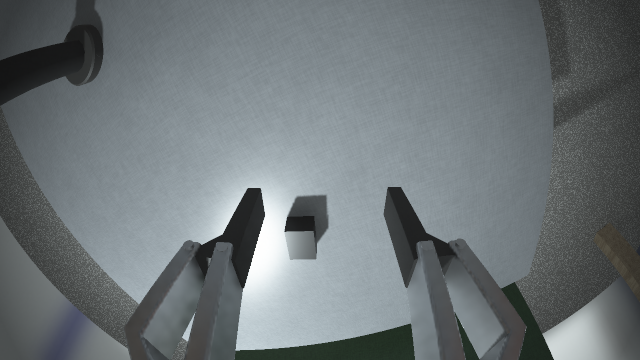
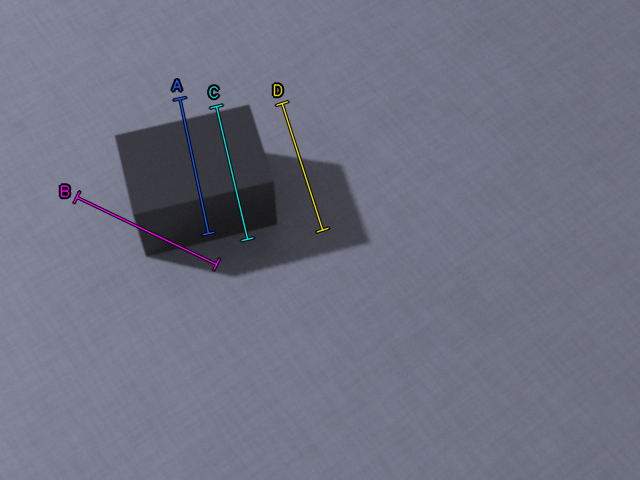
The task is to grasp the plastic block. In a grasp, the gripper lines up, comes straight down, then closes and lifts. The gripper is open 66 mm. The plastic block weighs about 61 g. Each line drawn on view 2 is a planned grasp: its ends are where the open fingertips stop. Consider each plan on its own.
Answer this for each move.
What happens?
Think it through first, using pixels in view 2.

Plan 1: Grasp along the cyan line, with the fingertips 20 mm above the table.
Open fingertips: (216, 106) and (247, 239)
Way in: clear.
The fingers overlap it by 12 mm from their tips.
Width at the pads: 38 mm
Once gripped, the pads press on it head-on.
Weight: about 61 g
Center of mass: (197, 180), 14 mm horizontally from the middle of where it's gripped
The pads can hold that.
Answer: It's held firmly, and lifts cleanly.

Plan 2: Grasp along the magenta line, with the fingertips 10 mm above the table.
Open fingertips: (76, 197) and (216, 264)
Way in: clear.
The fingers overlap it by 22 mm from their tips.
They meet a corner or a slope.
That's too steep for friction to hold.
Answer: It slips out as the fingers close.

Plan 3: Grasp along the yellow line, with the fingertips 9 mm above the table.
Open fingertips: (282, 103) and (322, 230)
Way in: clear.
Between the pads: nothing. They close 7 mm to the side of it.
Answer: The fingers miss it, and close on air.
